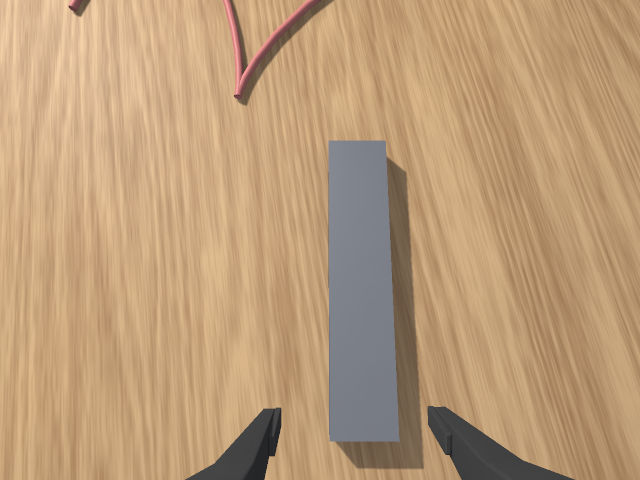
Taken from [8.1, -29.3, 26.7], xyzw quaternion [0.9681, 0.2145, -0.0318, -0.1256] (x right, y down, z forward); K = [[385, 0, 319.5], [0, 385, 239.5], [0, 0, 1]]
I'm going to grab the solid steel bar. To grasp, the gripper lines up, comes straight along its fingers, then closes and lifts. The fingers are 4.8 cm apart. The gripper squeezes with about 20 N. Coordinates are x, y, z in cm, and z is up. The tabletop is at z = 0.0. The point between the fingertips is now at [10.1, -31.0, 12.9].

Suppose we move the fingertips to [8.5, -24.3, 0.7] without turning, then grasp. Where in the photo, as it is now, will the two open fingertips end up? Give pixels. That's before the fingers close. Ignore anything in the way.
[322, 276] and [393, 275]

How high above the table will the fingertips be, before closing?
0.7 cm

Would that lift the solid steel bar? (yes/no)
yes

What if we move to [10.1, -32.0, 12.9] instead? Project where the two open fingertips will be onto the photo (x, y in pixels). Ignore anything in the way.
[270, 446] and [418, 445]

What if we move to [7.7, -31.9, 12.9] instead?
[205, 408] and [350, 407]

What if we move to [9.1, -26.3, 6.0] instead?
[318, 297] and [408, 296]

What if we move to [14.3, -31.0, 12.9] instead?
[402, 478] and [554, 477]

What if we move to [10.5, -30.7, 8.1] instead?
[305, 394] and [412, 393]

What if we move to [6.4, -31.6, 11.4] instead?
[191, 380] and [318, 378]

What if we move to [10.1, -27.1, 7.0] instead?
[328, 318] and [424, 317]

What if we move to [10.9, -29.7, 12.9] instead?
[321, 390] and [464, 389]
